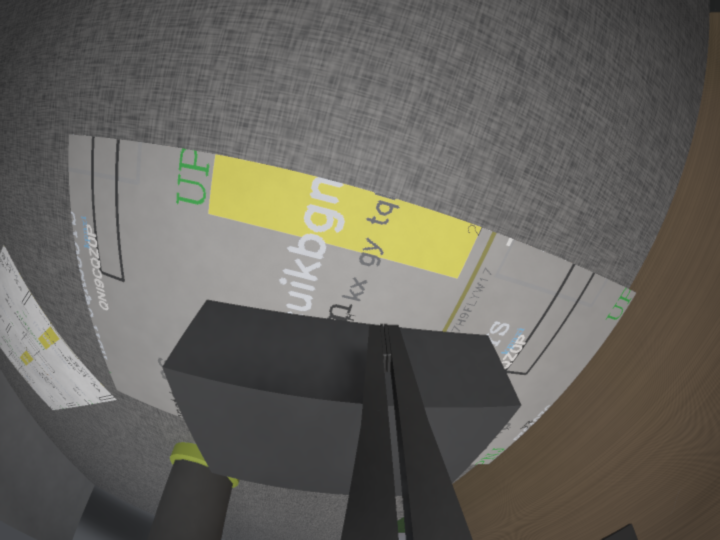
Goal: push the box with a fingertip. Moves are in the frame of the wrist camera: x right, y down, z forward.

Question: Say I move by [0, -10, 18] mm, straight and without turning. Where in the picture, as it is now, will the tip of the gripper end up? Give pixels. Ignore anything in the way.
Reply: [380, 302]

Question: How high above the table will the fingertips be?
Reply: 29 mm

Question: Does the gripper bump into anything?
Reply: No

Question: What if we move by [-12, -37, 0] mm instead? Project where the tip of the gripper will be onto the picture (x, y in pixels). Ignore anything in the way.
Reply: [352, 237]
